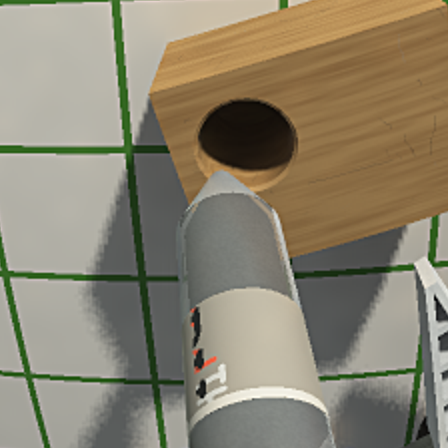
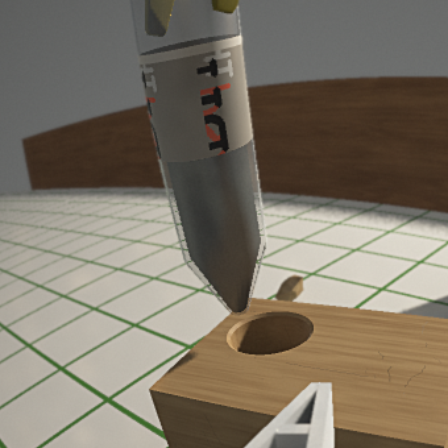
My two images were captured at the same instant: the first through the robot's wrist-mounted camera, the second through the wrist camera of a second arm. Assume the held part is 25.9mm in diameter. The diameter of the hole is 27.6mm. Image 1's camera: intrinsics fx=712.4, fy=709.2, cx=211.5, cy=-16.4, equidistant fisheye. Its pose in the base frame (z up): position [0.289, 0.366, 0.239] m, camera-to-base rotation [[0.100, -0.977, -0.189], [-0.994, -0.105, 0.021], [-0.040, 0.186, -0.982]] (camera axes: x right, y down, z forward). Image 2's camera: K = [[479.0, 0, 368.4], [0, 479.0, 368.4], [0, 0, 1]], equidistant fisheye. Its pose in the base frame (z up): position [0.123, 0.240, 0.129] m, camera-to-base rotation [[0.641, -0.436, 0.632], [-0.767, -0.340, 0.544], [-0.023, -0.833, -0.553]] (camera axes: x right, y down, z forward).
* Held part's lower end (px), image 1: (220, 180)
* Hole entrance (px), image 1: (245, 146)
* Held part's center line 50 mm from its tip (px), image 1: (240, 309)
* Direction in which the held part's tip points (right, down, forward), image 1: [-0.07, -0.34, 0.94]
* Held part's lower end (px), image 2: (239, 309)
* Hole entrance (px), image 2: (269, 331)
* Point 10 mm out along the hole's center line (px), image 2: (266, 304)
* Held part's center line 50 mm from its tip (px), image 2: (208, 165)
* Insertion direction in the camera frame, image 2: [0.02, 0.83, 0.55]
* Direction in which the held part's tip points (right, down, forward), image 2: [0.02, 0.71, 0.70]
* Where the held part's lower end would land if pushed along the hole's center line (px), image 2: (243, 334)
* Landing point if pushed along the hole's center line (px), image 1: (221, 165)
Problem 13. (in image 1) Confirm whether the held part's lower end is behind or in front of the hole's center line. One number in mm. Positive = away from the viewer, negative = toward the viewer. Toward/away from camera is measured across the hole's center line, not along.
6
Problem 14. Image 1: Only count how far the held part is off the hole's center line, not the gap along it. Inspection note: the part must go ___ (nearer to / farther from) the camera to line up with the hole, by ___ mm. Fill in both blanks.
Nearer to, 6 mm
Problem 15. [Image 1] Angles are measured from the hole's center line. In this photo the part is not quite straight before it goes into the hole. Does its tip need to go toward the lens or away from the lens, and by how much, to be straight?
Away from the lens, 9.0°
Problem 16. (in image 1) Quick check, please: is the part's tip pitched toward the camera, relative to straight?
Yes
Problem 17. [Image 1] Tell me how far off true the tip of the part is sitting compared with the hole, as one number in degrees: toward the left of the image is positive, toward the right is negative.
6.6°
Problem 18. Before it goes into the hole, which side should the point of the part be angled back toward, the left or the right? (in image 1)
It should be angled back toward the right.
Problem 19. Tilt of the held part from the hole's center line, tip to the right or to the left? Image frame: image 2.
Right
